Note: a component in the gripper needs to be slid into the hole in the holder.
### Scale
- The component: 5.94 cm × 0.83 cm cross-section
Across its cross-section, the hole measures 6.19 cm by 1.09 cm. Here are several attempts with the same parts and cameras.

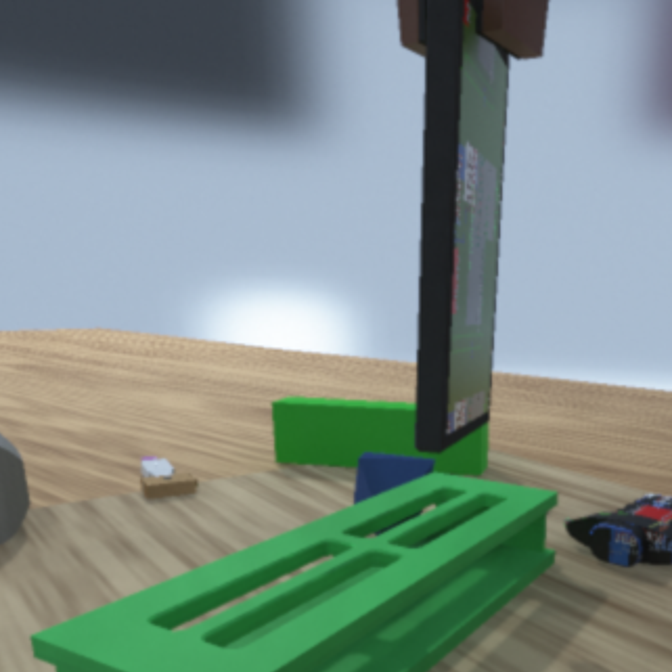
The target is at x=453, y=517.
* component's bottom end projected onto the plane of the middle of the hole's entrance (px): x=456, y=525
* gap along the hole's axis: 29.7 mm

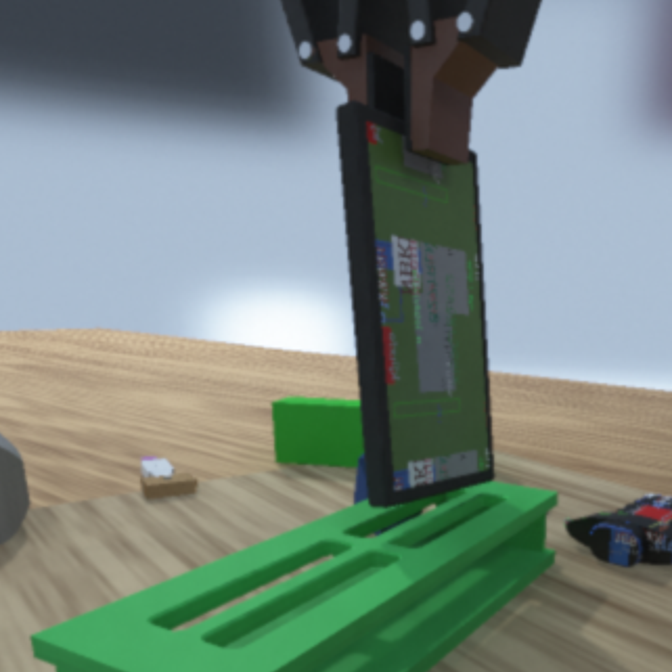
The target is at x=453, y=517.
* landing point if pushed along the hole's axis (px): x=437, y=512
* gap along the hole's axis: 6.9 mm

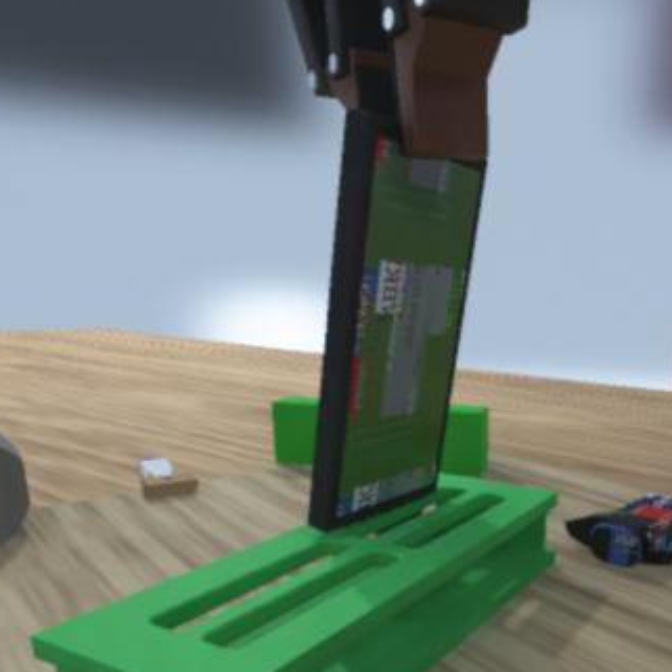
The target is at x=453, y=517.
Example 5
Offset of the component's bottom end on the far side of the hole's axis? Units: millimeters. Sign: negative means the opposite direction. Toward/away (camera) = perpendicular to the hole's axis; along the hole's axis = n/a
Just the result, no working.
6.5
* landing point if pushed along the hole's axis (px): x=377, y=512
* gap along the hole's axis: 1.5 mm

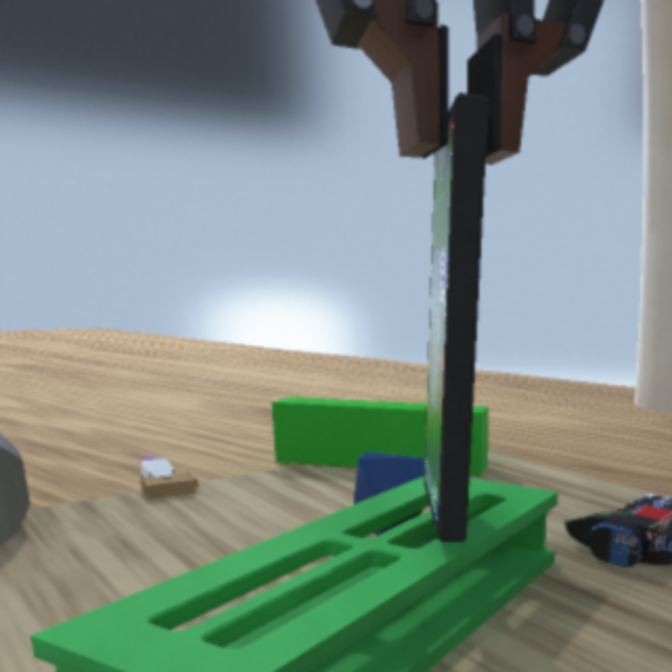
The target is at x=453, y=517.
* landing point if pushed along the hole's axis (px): x=442, y=523
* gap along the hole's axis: 3.8 mm

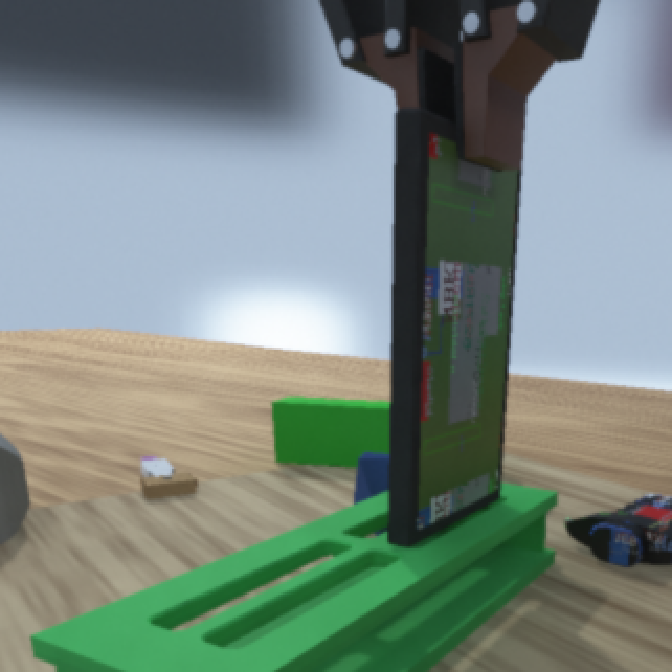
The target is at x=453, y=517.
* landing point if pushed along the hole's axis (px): x=449, y=521
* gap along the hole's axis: 0.6 mm

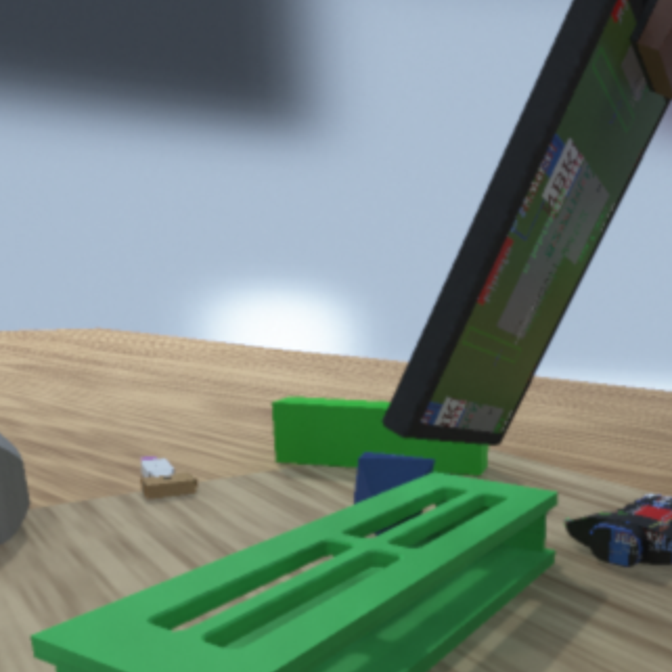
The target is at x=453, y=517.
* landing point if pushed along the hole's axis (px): x=446, y=545
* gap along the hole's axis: 33.1 mm

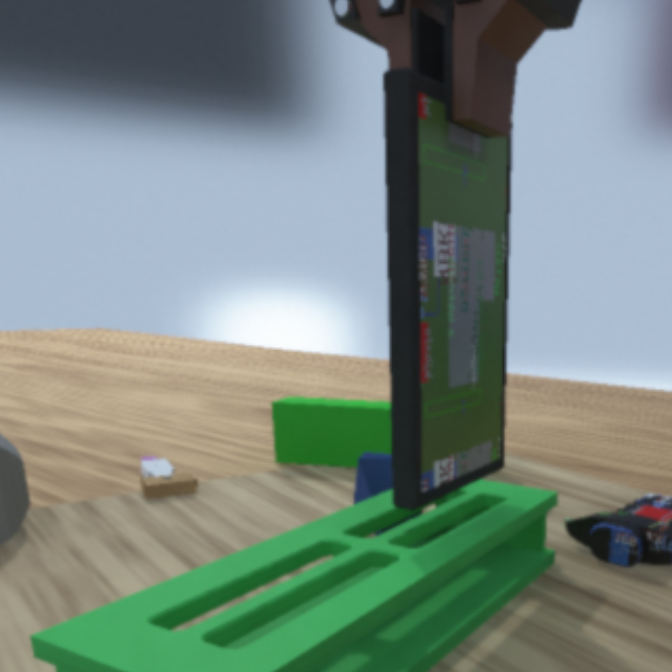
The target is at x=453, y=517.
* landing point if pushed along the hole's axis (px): x=453, y=517
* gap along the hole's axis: 10.8 mm

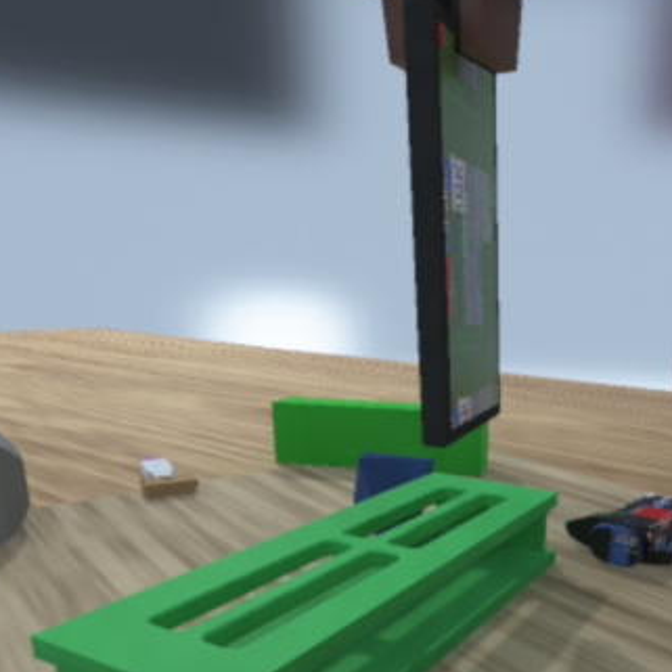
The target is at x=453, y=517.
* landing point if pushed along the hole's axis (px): x=464, y=511
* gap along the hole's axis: 28.9 mm
